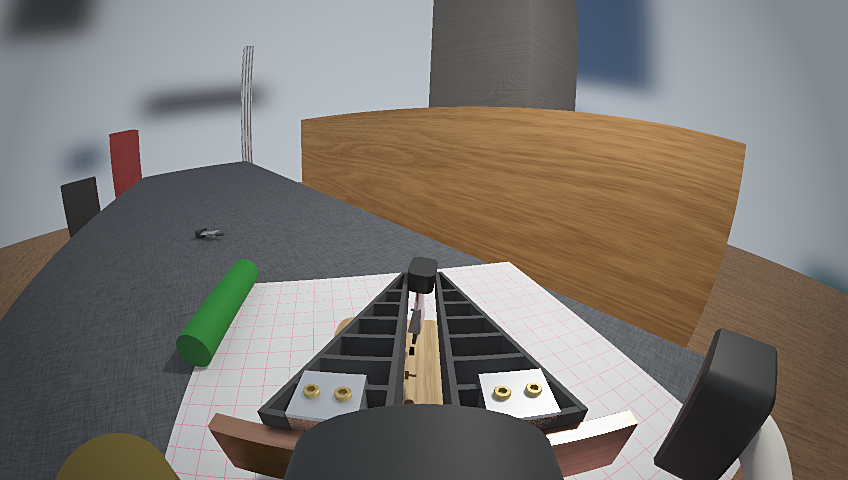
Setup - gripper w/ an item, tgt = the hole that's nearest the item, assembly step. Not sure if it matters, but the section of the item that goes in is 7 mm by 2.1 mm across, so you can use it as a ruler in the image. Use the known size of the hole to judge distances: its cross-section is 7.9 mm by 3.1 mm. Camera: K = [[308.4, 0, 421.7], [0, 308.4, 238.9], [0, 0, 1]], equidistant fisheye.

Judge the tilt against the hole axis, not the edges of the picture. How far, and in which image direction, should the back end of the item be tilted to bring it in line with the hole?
3° to the left
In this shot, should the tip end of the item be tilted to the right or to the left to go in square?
It should be tilted to the right.
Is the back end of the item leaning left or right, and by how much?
Right, 3°
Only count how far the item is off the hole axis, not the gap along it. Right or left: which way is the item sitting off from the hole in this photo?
right
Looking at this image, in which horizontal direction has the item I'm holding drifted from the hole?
To the right.
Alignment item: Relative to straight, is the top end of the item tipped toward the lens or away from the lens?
The top end is tipped 5° toward the lens.
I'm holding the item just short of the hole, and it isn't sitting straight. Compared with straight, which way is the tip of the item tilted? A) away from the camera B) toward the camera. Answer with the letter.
A
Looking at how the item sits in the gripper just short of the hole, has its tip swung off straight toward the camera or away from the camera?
Its tip has swung 5° away from the camera.
